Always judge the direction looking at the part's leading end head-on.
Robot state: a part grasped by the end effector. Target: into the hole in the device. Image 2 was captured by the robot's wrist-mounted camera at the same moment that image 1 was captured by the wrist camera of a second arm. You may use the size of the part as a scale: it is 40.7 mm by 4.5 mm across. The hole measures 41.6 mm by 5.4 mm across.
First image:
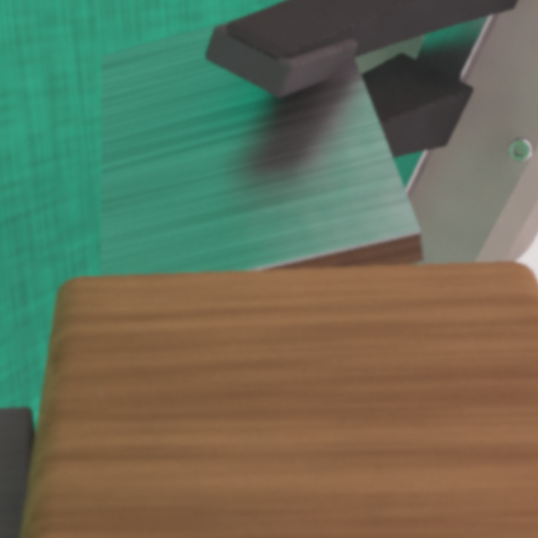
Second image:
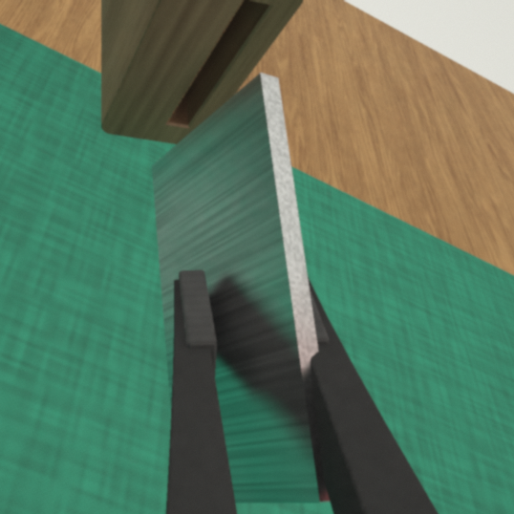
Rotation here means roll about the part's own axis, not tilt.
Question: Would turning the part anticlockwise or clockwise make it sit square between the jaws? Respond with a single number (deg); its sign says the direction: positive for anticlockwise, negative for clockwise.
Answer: -31
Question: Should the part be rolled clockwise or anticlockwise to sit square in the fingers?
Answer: Clockwise
